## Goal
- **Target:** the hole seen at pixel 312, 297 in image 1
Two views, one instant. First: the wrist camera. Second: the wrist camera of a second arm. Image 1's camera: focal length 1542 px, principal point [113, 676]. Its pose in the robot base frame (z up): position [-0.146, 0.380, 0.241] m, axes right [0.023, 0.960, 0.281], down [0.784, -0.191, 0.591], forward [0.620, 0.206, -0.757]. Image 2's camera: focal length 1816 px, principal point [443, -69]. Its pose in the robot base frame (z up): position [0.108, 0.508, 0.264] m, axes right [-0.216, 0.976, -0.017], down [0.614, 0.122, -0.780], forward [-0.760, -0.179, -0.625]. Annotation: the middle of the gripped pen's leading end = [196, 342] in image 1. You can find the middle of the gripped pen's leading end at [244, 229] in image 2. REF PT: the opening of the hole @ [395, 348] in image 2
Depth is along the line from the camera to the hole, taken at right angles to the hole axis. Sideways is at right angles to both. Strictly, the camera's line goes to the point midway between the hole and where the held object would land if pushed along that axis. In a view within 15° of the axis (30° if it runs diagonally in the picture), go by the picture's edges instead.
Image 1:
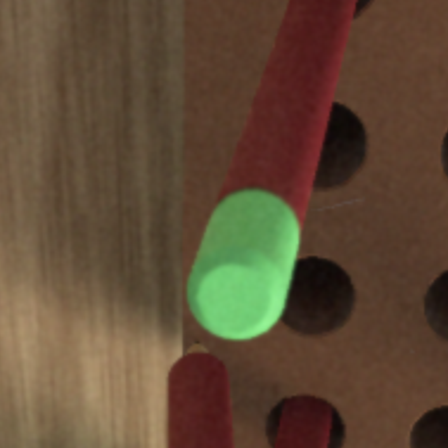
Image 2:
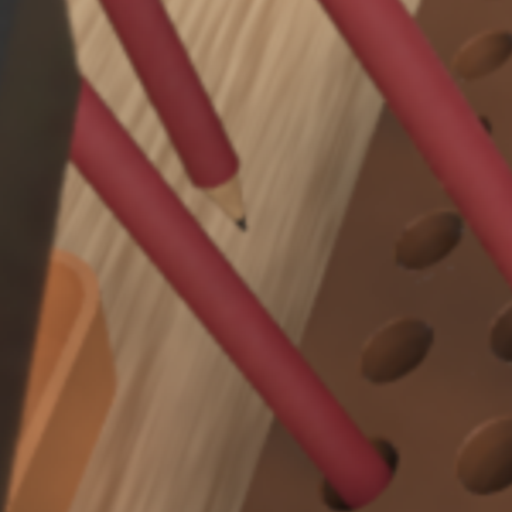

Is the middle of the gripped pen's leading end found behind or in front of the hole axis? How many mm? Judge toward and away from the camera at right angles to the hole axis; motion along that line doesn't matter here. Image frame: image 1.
1.3 mm in front
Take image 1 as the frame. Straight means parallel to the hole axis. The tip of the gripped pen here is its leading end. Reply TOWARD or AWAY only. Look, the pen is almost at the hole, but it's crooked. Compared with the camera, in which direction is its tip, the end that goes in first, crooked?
AWAY
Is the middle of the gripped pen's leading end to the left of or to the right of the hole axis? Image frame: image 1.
Left
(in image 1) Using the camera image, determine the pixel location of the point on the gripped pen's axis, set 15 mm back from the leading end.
[198, 394]
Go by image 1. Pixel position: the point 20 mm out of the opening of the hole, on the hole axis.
[298, 362]
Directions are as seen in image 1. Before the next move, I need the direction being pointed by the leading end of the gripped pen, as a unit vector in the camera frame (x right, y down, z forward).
[0.03, -0.58, 0.81]
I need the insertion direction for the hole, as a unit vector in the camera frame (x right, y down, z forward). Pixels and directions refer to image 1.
[0.19, -0.61, 0.77]
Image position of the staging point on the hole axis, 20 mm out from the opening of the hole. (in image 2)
[327, 256]
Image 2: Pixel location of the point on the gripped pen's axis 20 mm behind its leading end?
[192, 124]
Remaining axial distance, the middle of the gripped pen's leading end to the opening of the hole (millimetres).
24.5 mm
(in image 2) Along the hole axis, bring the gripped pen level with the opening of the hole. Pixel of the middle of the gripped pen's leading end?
[328, 340]
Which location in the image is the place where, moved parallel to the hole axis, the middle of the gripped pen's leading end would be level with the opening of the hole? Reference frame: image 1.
[222, 264]
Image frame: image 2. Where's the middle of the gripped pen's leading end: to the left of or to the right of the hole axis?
Left
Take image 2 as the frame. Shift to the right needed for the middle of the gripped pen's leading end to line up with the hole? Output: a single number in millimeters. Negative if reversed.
6.9
